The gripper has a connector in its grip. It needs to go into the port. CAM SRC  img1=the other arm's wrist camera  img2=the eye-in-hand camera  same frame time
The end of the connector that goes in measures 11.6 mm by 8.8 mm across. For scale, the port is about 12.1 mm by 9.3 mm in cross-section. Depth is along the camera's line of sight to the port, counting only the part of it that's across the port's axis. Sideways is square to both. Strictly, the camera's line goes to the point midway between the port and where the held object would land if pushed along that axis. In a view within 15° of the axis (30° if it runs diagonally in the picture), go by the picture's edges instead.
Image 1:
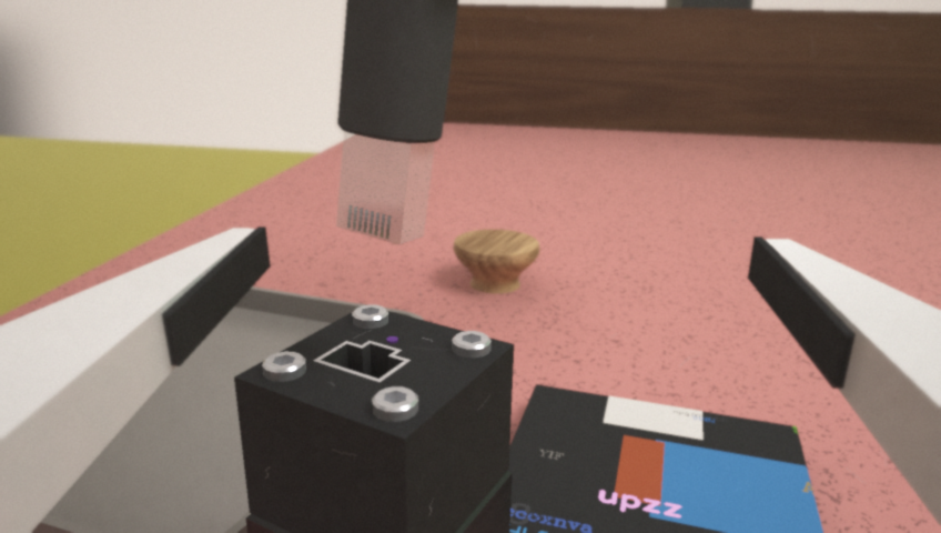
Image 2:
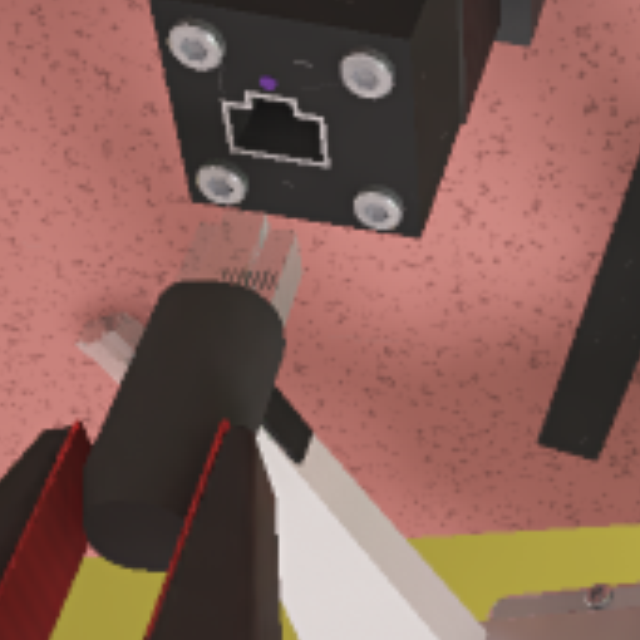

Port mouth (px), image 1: (362, 360)
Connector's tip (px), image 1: (380, 232)
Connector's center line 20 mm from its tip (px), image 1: (393, 99)
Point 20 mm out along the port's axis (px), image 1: (357, 245)
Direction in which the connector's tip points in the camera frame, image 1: [-0.14, 0.94, 0.30]
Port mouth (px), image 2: (276, 134)
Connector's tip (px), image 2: (252, 247)
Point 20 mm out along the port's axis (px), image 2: (229, 234)
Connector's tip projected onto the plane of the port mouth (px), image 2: (303, 133)
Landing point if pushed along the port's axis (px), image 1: (383, 364)

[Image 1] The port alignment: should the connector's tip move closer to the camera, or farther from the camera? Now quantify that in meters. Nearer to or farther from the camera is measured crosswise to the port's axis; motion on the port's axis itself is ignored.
0.0016 m farther

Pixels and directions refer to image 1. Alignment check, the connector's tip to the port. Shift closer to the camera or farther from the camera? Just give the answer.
Farther

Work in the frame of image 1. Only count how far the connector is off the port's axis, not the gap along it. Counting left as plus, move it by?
3.5 mm

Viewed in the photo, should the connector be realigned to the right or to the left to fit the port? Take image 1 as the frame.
Left

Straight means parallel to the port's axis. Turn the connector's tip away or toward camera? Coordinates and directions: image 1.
away

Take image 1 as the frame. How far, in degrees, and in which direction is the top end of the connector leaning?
7° to the right

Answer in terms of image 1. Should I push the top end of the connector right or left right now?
Left

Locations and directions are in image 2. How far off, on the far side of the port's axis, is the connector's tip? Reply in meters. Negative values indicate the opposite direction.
-0.0024

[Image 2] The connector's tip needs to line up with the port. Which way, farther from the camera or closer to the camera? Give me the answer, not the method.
Farther

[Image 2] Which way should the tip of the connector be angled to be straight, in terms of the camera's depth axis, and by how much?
Toward the camera, 7°

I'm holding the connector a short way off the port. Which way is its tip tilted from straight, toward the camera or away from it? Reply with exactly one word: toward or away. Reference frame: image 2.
away
